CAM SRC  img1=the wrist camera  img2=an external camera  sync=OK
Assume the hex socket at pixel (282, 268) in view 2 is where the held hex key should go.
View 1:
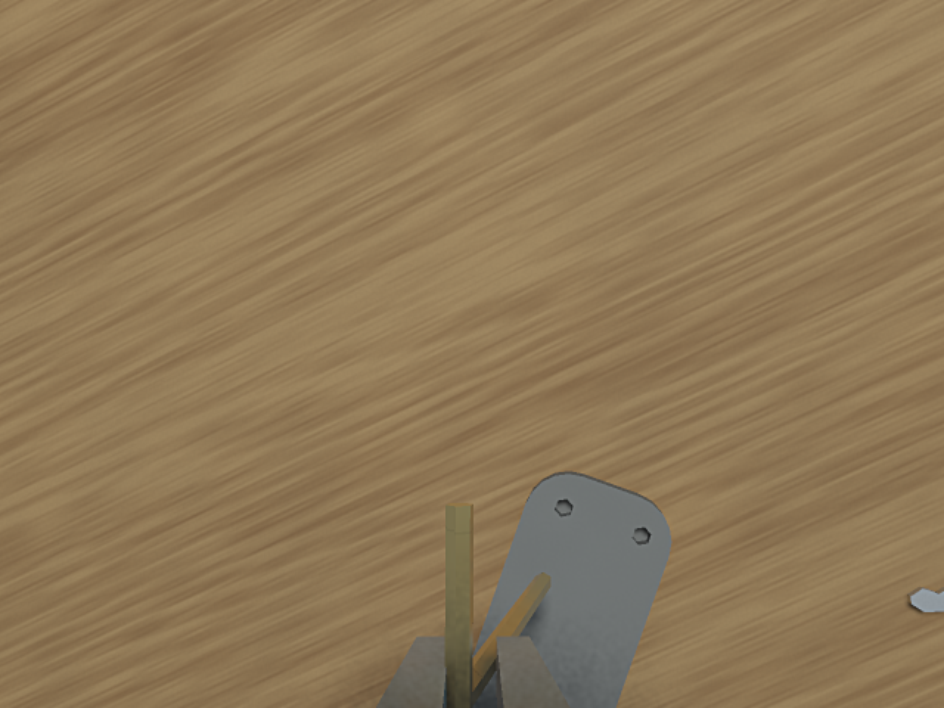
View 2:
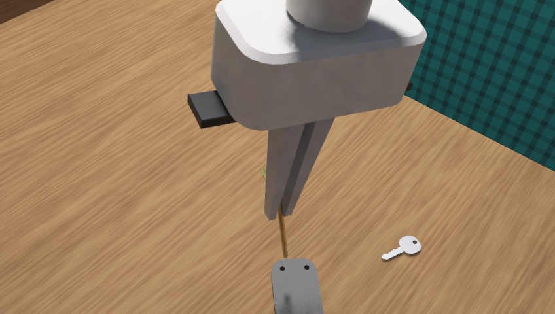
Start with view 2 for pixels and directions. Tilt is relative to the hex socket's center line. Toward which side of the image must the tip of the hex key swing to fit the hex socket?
Left

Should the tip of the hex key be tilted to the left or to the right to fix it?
The tip should be tilted to the left.

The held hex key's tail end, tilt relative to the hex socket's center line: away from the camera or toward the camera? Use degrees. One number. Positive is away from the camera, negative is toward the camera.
-2

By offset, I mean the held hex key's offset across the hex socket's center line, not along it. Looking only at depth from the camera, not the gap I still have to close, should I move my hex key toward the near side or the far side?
Toward the far side.
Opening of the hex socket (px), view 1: x=563, y=507
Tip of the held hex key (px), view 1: x=543, y=580
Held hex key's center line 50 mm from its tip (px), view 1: x=497, y=645
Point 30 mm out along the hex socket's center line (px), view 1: x=562, y=528
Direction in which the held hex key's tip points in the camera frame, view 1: [0.23, 0.03, 0.97]
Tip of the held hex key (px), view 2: x=285, y=256
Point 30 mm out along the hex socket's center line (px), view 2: x=284, y=248
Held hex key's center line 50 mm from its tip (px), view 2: x=281, y=219
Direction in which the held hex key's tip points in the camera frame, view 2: [0.07, 0.66, 0.75]
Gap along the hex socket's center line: 36.5 mm
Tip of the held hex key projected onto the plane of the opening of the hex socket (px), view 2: x=283, y=280
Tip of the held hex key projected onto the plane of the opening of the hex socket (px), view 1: x=548, y=547
